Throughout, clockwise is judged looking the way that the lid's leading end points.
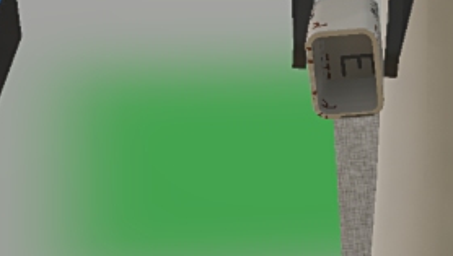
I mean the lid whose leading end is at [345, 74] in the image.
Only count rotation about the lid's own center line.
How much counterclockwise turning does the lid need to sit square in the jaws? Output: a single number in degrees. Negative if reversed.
11

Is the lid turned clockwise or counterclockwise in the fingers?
Clockwise
